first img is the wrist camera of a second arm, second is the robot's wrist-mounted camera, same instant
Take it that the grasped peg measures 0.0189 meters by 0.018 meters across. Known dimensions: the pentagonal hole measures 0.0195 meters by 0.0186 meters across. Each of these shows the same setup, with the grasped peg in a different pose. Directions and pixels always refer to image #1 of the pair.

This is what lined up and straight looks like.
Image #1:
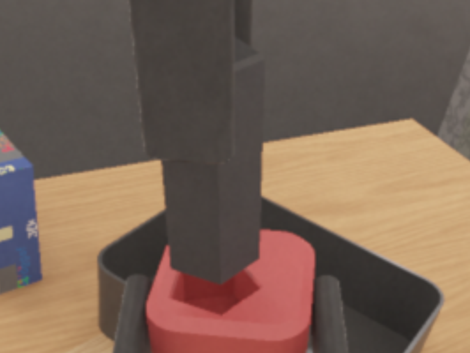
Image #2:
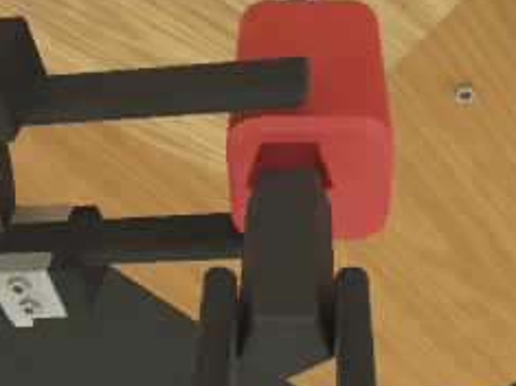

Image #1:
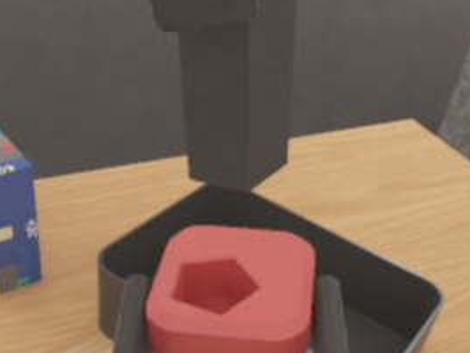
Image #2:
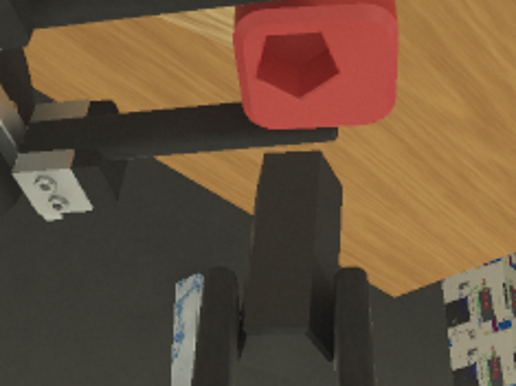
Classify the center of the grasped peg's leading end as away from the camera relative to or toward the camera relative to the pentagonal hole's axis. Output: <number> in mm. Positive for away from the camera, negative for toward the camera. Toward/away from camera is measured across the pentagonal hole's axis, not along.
-0.9

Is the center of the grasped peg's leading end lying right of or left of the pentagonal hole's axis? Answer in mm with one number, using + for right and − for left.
4.6

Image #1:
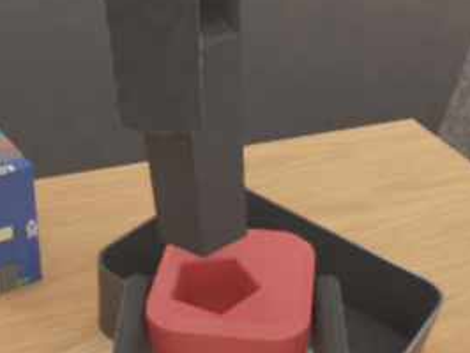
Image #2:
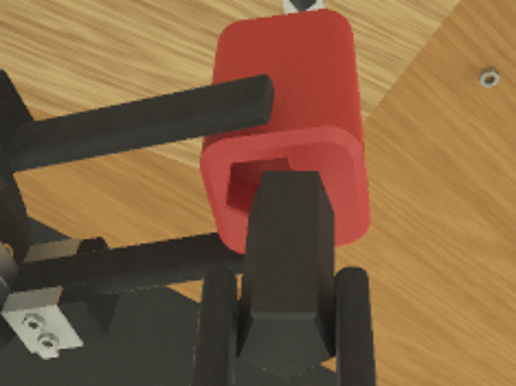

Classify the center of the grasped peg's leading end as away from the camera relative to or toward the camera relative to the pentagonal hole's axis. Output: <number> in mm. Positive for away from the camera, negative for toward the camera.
7.3

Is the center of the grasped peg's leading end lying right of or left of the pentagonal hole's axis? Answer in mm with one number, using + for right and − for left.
-1.9

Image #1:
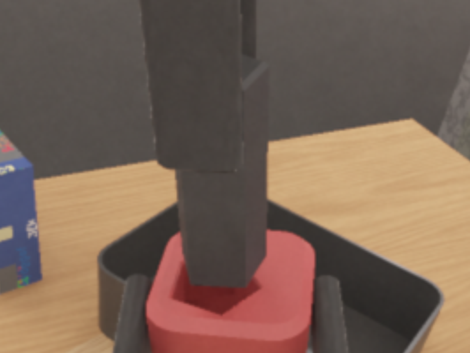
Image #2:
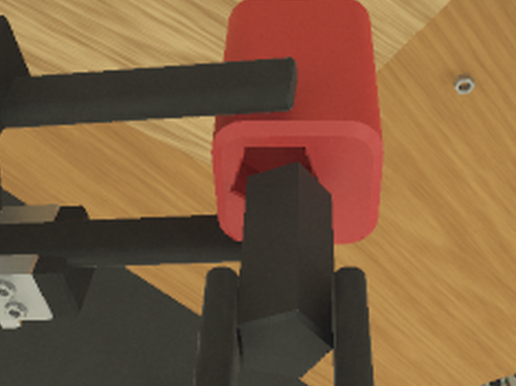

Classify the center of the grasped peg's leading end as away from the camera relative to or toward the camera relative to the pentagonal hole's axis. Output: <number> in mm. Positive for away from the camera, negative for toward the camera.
2.0

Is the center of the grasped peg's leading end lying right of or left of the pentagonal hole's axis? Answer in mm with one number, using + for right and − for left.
2.0
